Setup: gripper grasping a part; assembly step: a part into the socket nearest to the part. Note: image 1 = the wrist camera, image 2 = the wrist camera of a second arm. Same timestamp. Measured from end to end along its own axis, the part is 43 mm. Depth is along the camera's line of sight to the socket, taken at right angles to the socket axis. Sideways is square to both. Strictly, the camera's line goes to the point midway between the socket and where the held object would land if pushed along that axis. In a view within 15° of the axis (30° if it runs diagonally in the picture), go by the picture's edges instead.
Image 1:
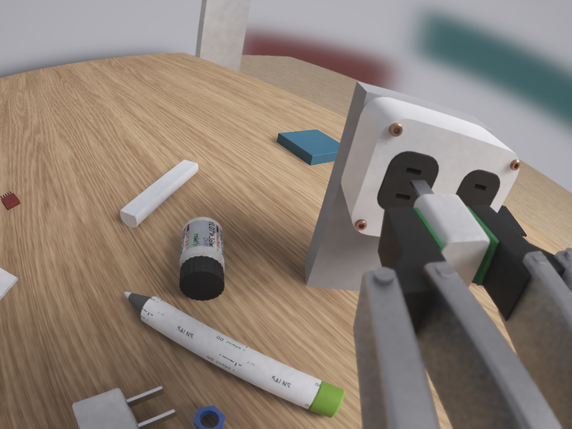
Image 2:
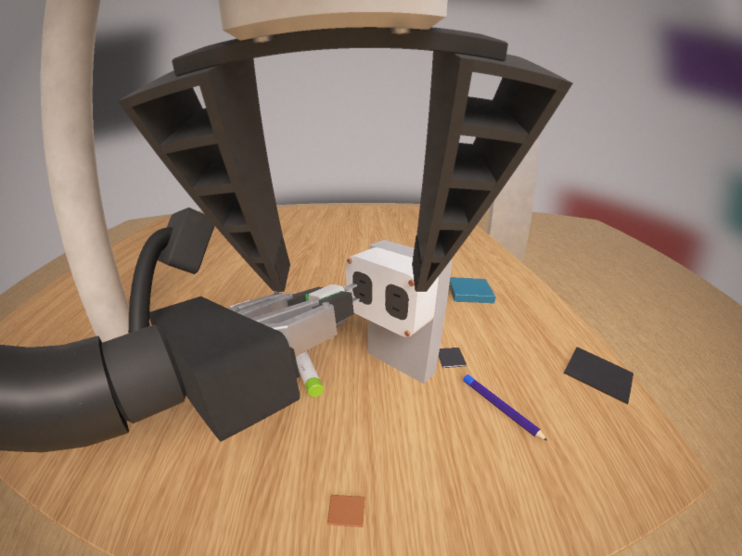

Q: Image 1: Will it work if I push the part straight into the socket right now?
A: No. Turn the part 12° clockwise, as seen from its back end. Then push it straight in.
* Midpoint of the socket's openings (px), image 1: [408, 184]
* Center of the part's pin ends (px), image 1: [414, 195]
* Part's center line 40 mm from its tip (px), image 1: [453, 265]
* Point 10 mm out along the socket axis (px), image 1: [416, 197]
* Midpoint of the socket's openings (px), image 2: [362, 288]
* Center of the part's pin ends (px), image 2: [355, 291]
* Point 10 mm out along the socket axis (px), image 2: [354, 292]
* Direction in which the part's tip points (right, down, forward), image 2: [0.66, -0.33, 0.67]
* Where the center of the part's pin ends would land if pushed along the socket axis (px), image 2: [362, 288]
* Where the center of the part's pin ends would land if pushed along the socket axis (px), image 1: [407, 184]
